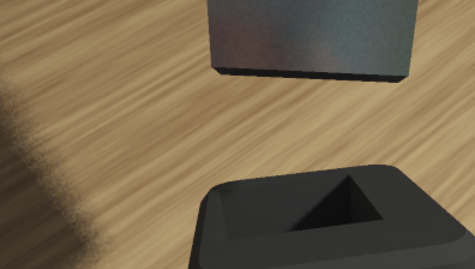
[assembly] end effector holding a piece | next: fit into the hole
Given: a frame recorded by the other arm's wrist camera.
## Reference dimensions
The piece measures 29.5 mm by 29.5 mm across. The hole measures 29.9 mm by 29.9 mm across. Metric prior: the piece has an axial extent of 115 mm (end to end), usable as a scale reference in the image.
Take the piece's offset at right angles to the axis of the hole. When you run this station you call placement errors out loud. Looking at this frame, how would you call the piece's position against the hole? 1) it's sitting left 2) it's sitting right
2

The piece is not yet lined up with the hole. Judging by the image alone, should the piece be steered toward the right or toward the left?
Toward the left

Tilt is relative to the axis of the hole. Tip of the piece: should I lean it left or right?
Right.

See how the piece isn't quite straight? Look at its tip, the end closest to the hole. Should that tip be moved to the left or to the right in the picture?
Right

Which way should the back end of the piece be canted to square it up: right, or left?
It should be canted left.

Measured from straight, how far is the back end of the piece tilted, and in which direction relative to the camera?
2°, toward the camera

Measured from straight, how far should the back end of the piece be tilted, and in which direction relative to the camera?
2°, away from the camera
